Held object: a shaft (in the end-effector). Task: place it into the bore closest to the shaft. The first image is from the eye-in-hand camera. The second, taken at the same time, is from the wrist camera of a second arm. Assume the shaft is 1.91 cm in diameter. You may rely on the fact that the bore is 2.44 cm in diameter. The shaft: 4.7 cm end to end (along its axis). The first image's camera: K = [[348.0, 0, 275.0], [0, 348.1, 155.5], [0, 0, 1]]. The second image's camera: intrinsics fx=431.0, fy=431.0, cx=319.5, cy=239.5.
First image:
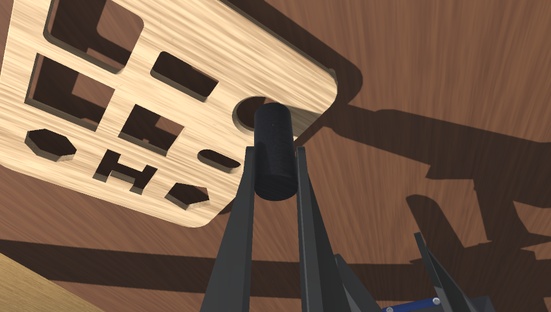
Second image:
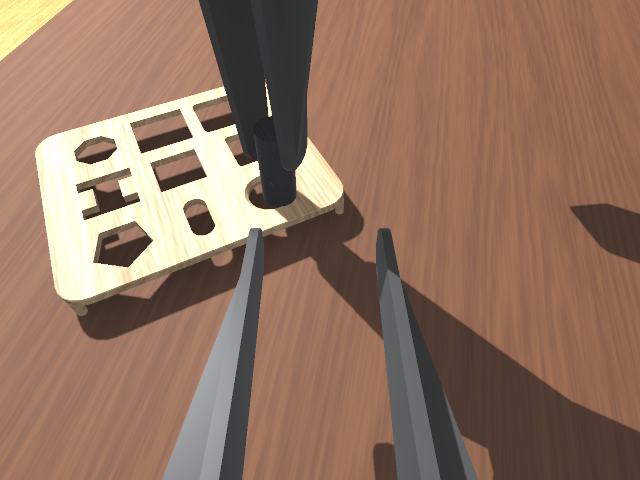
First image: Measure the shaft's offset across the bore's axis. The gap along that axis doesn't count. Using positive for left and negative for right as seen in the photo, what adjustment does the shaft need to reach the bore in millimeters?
+6.9 mm
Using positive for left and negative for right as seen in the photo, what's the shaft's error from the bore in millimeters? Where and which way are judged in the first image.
-6.9 mm
